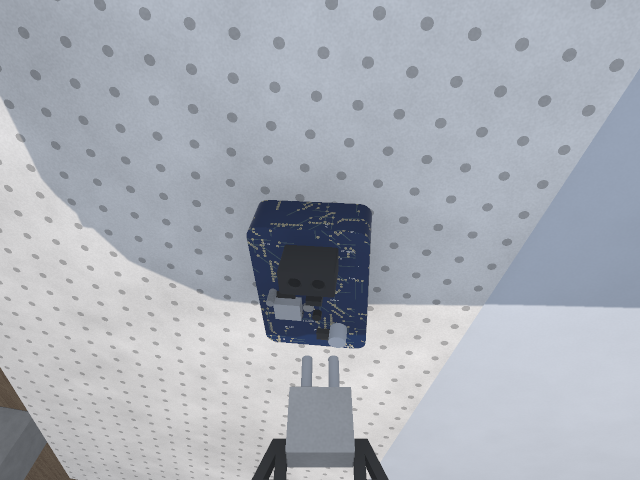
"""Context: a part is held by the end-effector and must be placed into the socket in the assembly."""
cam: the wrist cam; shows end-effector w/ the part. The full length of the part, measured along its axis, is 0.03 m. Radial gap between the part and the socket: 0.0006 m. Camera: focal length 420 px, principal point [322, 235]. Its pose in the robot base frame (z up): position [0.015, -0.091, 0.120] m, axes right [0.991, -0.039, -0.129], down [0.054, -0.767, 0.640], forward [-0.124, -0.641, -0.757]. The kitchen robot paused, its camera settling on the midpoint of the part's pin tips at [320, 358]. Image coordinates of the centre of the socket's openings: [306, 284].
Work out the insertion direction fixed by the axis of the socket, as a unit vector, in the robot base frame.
[0.00, 0.00, -1.00]
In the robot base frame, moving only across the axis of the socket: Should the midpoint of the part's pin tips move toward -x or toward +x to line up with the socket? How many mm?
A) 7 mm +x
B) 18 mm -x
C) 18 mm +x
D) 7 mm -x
D
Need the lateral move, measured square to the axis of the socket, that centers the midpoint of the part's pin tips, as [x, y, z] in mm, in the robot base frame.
[-7.1, 10.3, 0.0]
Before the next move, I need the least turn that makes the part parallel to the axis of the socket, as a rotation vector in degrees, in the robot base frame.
[1, -8, 0]
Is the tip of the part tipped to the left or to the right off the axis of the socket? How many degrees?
left, 7°
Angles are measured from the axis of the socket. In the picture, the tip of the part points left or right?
left
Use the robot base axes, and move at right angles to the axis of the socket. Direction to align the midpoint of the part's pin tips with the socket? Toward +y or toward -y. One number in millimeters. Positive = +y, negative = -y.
10
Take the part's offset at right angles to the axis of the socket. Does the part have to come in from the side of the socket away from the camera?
Yes
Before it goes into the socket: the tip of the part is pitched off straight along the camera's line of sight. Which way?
Away from the lens
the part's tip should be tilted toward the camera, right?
yes
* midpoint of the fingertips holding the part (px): [320, 442]
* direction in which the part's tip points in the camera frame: [0.00, -0.62, 0.78]
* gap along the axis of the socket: 21 mm
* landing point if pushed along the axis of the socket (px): [328, 306]
